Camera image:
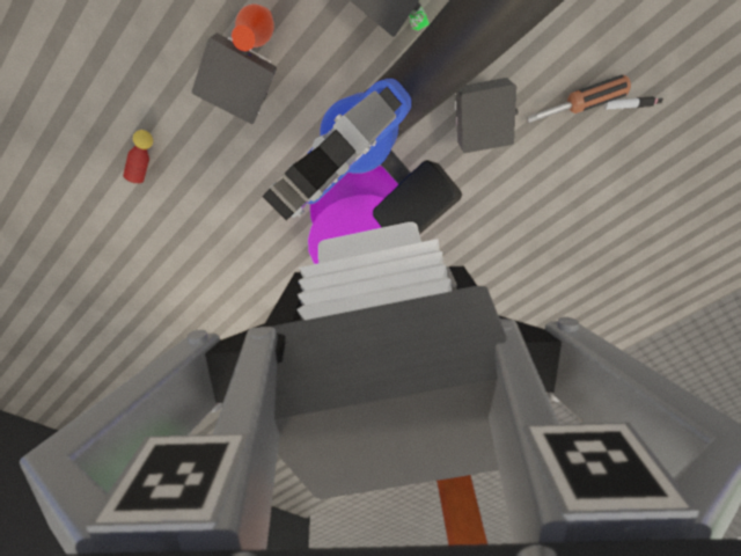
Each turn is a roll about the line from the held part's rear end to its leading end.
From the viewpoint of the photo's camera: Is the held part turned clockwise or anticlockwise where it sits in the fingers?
anticlockwise
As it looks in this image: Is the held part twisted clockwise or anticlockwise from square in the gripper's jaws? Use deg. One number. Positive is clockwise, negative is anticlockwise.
-9
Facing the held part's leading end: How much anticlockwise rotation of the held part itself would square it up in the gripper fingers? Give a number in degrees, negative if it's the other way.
9
